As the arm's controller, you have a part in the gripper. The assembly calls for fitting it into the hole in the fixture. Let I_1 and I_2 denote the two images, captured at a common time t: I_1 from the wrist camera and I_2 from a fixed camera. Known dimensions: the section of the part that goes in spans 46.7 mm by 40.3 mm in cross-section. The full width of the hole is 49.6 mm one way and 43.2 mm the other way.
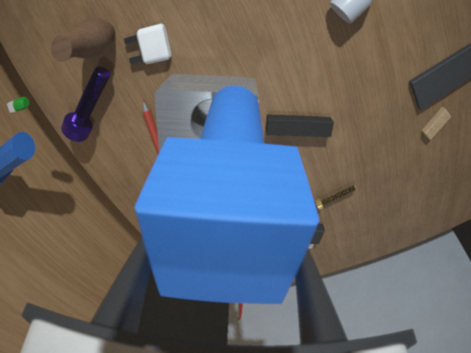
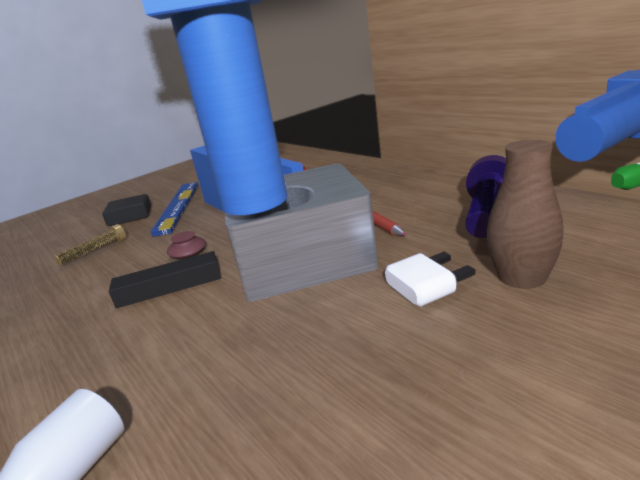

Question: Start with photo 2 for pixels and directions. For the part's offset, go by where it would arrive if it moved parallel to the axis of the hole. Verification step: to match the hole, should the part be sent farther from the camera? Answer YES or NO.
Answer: YES
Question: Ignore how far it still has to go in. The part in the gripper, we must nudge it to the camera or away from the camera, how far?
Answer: Away from the camera, 19 mm.
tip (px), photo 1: (234, 108)
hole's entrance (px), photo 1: (214, 122)
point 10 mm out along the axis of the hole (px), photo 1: (213, 127)
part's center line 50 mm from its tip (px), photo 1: (232, 137)
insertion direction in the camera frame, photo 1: [0.03, -0.60, 0.80]
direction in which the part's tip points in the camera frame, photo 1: [0.03, -0.60, 0.80]
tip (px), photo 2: (254, 201)
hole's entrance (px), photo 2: (280, 198)
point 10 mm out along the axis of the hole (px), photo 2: (277, 183)
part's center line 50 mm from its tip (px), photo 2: (235, 118)
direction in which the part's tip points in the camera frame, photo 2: [0.15, 0.89, 0.44]
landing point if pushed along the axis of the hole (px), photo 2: (257, 213)
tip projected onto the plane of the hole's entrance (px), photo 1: (235, 104)
